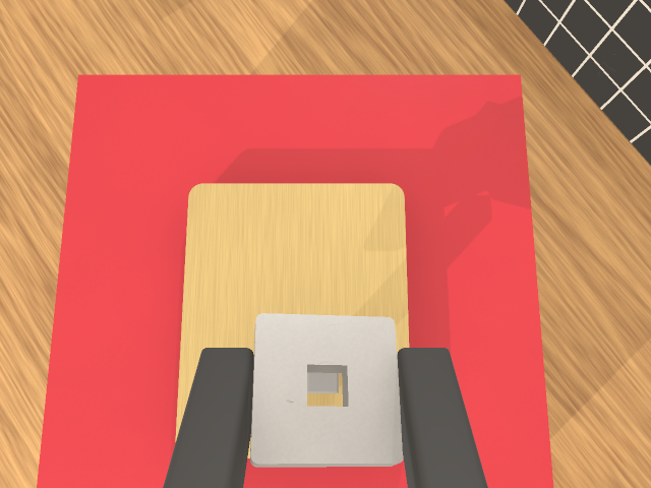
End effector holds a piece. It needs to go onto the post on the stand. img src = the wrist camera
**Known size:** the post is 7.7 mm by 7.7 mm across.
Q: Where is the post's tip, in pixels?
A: (322, 377)
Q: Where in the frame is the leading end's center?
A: (323, 392)
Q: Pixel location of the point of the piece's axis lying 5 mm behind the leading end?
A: (326, 387)
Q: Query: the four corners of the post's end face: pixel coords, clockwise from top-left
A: (309, 363), (336, 363), (336, 391), (308, 391)
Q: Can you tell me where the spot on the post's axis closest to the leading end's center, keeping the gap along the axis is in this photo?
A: (322, 377)
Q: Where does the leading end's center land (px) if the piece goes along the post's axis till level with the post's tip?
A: (323, 391)
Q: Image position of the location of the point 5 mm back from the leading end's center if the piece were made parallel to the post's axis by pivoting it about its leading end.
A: (323, 393)
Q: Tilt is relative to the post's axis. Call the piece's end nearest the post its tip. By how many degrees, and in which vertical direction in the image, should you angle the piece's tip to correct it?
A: 13° up
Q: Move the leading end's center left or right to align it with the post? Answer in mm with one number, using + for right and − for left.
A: -0.1
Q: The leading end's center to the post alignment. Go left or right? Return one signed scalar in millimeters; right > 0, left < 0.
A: -0.1
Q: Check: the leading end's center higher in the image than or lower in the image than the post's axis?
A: lower
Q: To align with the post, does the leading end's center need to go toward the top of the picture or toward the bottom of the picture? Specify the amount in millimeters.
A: up, 3.3 mm
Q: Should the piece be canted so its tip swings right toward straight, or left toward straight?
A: Right
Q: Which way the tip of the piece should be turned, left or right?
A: It should be turned to the right.
